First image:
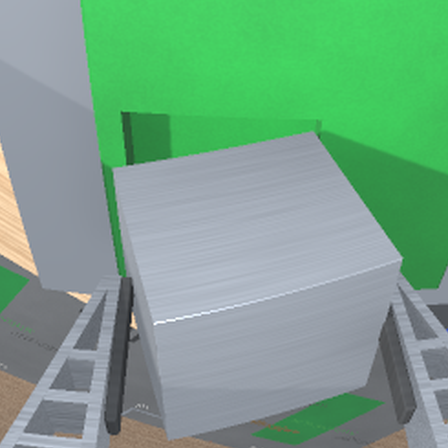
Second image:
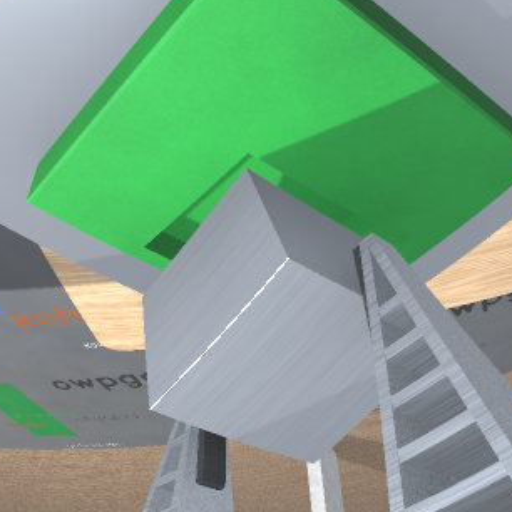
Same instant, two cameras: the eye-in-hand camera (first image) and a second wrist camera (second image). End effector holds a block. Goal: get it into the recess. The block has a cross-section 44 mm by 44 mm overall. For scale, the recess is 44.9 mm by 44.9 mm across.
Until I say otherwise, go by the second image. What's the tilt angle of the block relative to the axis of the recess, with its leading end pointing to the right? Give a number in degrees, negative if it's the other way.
-10
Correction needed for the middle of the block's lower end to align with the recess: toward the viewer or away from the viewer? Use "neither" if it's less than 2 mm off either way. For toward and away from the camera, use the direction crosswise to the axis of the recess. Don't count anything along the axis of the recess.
neither
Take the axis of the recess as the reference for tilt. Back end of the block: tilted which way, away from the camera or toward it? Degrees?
Toward the camera, 18°
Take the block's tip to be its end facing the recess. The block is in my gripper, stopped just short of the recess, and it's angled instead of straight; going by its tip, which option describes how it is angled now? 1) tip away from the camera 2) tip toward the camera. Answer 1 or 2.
1
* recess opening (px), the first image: (219, 185)
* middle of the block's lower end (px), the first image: (216, 223)
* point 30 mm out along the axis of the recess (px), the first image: (211, 287)
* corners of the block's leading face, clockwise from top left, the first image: (112, 167), (313, 130), (298, 263), (130, 300)
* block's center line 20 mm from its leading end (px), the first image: (243, 287)
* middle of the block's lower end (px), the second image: (262, 273)
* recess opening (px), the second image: (259, 238)
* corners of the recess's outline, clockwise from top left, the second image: (143, 247), (248, 152), (375, 224), (267, 302)
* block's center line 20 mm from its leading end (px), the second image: (280, 320)
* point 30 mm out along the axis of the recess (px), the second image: (265, 332)
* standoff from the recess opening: 11.9 mm
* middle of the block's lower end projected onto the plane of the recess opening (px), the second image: (259, 239)
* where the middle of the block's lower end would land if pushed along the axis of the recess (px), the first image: (219, 186)
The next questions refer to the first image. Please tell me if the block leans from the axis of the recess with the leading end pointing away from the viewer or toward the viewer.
away
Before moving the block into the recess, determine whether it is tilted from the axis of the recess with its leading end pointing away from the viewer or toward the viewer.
away
